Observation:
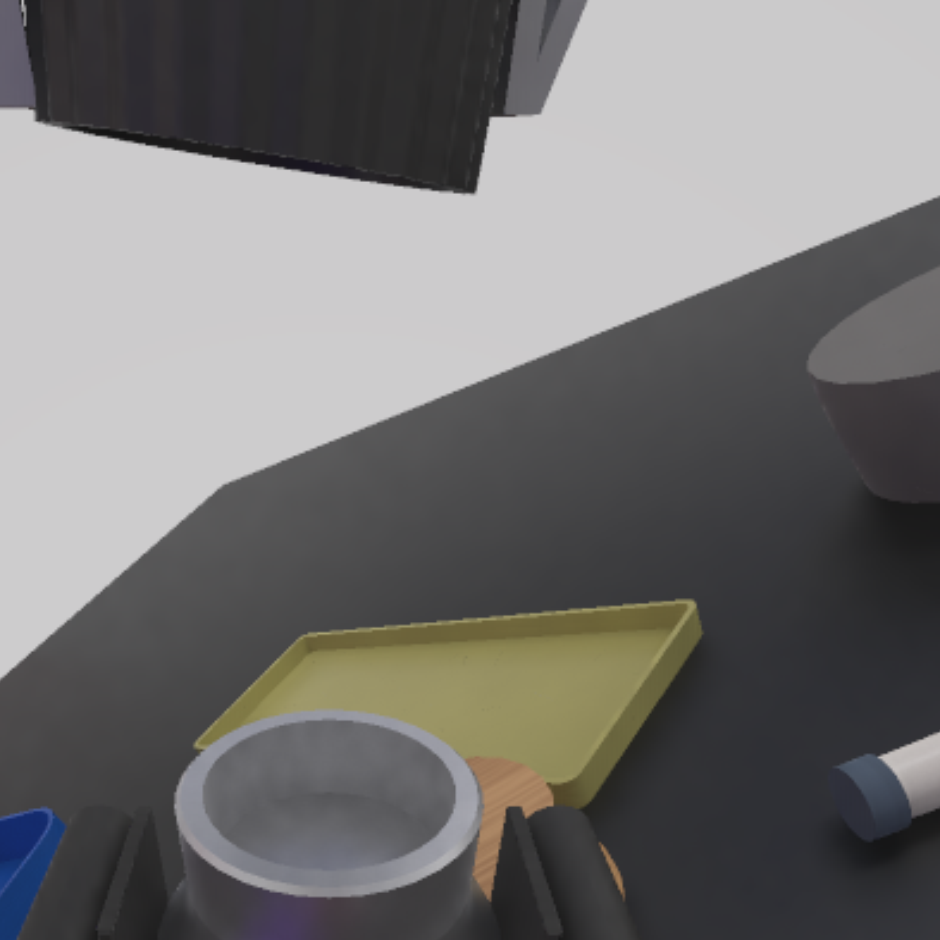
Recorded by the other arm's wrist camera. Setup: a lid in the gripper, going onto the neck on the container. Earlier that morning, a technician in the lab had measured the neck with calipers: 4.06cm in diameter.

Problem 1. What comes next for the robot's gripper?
Swing the lid's rear end 7 degrees left, pivoting on its leading end. Shift the lid 6.0 mm right and 32.2 mm closer to the camera. Then guide it straight on.
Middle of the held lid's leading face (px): [263, 160]
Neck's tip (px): [329, 785]
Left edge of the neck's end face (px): [181, 789]
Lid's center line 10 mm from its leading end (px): [270, 28]
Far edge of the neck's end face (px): [324, 709]
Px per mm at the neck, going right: 7.6
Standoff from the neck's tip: 61.6 mm
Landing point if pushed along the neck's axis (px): [284, 670]
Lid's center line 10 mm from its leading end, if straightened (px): [258, 27]
